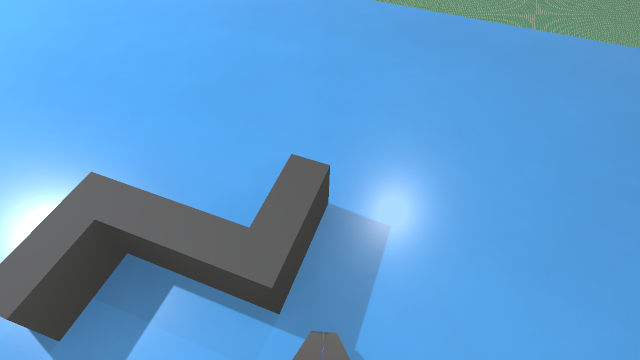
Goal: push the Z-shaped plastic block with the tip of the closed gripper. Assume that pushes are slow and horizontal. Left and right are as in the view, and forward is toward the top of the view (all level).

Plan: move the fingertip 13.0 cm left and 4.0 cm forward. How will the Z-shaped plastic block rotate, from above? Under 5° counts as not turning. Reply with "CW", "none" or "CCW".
CW

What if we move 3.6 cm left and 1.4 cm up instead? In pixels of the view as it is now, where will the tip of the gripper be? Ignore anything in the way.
(222, 330)

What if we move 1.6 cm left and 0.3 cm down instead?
(282, 341)

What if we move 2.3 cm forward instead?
(323, 282)
